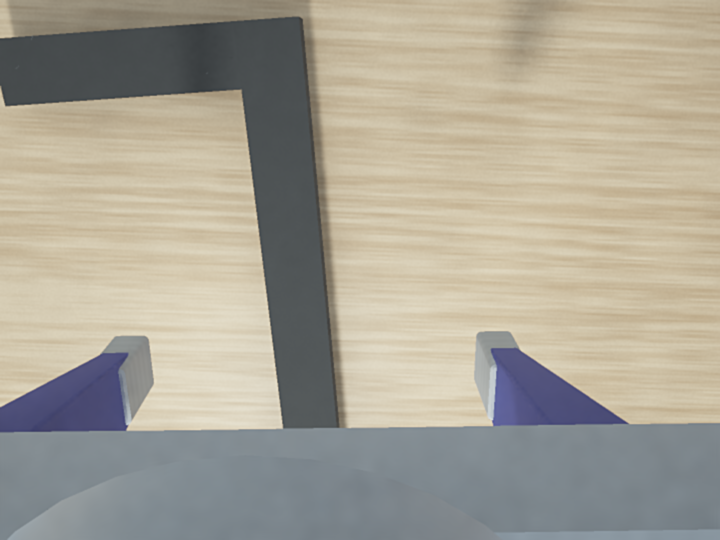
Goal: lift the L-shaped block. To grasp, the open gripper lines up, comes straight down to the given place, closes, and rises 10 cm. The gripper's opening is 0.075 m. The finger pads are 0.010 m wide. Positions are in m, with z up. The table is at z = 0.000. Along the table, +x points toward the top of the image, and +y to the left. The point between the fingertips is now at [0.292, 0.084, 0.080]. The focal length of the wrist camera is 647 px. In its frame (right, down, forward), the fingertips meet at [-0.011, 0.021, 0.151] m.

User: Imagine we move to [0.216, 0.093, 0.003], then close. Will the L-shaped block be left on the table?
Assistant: No

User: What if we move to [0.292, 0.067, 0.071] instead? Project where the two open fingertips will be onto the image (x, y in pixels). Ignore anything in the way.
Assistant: [233, 344] and [537, 340]

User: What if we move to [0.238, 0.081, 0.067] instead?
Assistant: [193, 514] and [463, 510]

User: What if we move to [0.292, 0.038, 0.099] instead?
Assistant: [348, 400] and [711, 396]

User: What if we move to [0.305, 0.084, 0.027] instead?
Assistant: [198, 244] and [446, 241]

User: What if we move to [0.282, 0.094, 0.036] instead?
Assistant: [164, 326] and [413, 323]
